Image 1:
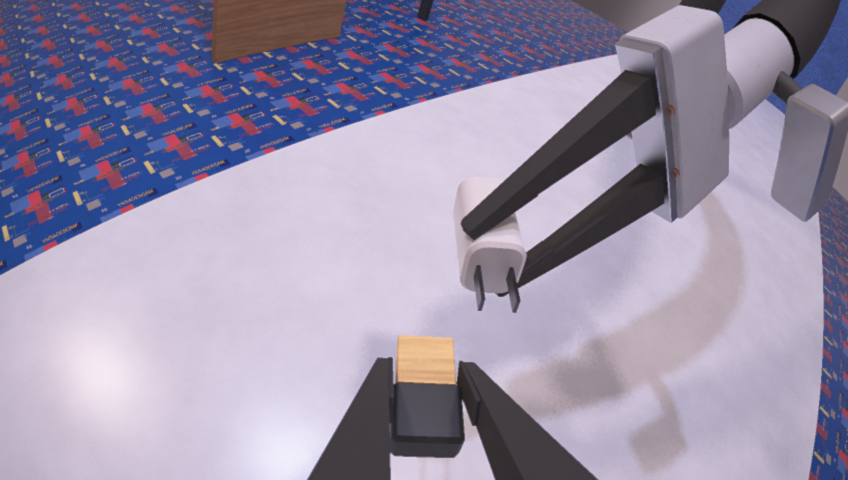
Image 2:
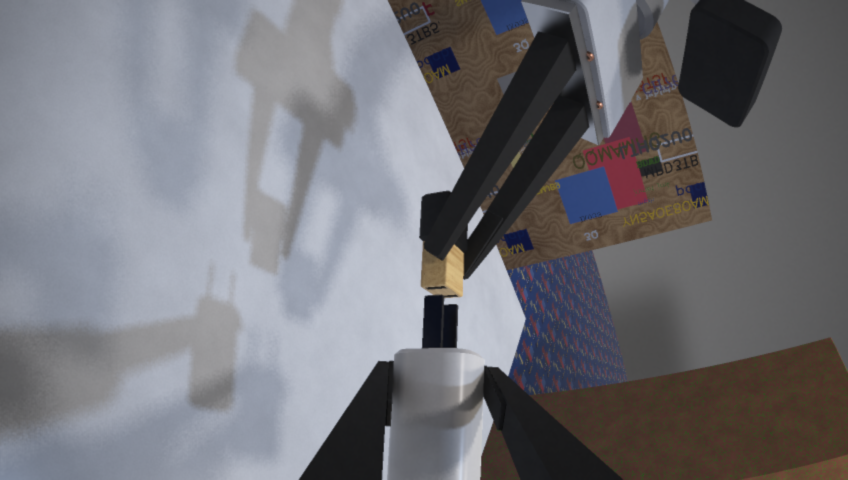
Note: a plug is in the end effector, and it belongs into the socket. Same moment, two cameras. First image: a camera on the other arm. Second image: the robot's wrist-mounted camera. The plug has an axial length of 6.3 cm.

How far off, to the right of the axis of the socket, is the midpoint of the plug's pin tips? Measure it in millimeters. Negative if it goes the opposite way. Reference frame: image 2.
0
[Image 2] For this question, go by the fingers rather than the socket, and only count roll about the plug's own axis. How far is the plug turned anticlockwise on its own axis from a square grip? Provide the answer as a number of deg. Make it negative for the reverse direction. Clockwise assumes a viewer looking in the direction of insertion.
28.9
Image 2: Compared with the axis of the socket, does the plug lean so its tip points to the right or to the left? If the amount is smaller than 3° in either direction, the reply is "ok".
ok
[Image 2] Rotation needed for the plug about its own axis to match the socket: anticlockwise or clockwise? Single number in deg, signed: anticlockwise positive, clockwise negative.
0.0
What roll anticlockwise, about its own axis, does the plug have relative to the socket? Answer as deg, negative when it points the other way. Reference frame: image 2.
0.0
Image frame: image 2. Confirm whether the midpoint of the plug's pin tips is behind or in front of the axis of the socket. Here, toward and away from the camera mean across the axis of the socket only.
In front
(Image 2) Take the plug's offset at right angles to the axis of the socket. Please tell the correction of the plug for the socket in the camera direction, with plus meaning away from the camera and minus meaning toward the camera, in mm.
+28 mm
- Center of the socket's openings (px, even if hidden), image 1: (424, 345)
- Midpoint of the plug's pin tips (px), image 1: (499, 306)
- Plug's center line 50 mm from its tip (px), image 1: (483, 218)
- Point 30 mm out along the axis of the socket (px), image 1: (422, 282)
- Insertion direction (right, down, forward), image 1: [0.01, 0.67, -0.74]
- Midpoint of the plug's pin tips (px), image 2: (441, 299)
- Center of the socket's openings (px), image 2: (442, 292)
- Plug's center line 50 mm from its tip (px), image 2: (435, 453)
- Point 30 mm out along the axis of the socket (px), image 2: (439, 368)
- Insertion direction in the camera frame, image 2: [0.05, -0.94, 0.34]
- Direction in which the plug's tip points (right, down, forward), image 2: [0.05, -0.94, 0.34]
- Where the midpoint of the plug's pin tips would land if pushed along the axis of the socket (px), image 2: (443, 270)
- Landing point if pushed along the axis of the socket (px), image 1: (503, 329)
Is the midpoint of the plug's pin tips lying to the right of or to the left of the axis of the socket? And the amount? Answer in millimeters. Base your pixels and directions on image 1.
Right, 27 mm
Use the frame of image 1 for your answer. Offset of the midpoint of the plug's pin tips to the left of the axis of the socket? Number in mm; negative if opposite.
-27
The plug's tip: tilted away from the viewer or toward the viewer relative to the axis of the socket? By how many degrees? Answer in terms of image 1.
0.0°
